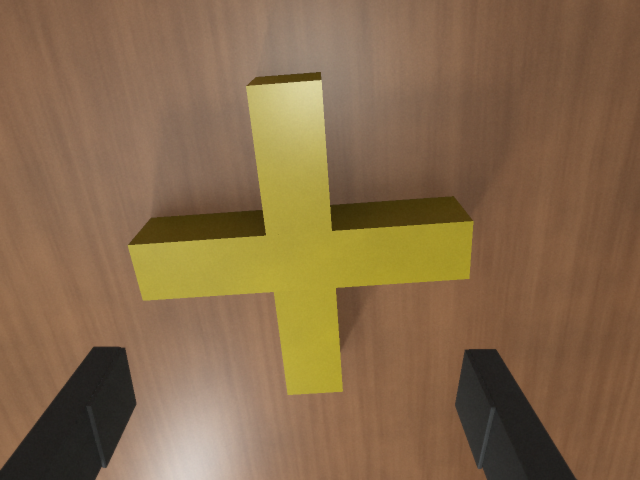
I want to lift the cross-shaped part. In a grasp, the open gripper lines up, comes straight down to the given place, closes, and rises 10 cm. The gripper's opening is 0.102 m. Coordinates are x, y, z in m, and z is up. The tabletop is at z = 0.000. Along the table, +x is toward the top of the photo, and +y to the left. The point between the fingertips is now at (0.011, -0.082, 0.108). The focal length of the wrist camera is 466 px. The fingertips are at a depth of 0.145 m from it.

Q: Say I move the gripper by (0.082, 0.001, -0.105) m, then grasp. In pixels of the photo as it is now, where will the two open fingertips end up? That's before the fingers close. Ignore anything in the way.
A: (183, 65) and (415, 68)

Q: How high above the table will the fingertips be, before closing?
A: 0.003 m

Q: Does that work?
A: Yes
